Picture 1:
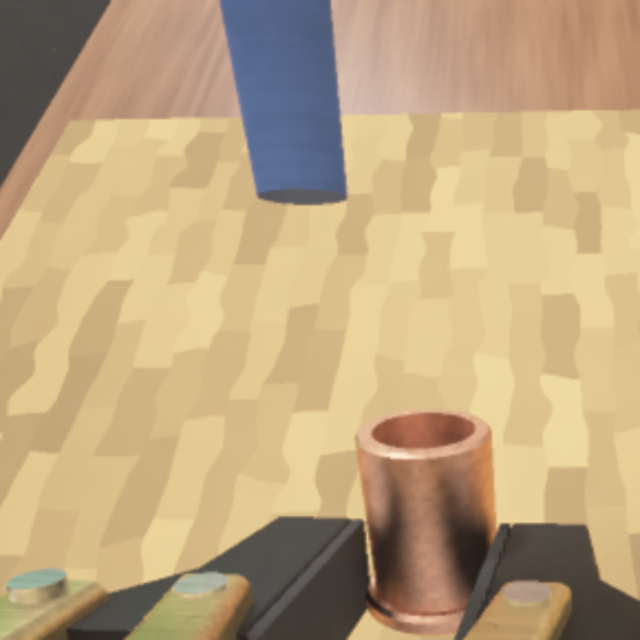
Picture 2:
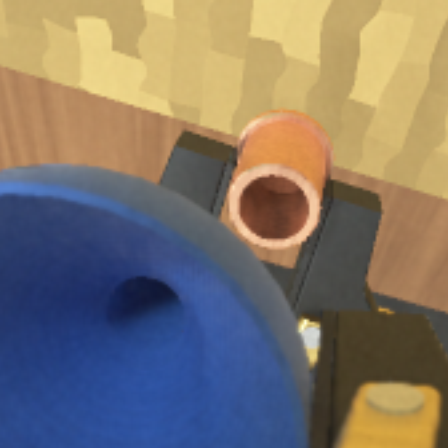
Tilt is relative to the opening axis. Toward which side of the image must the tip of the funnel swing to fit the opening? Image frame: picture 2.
Left
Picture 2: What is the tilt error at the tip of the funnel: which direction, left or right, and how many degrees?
Right, 4°
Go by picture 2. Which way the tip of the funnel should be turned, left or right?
It should be turned to the left.
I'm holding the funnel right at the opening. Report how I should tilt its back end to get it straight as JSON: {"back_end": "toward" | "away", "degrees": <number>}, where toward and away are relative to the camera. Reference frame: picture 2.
{"back_end": "away", "degrees": 14}
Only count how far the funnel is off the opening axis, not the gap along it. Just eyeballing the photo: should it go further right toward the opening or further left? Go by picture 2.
It should go further right.
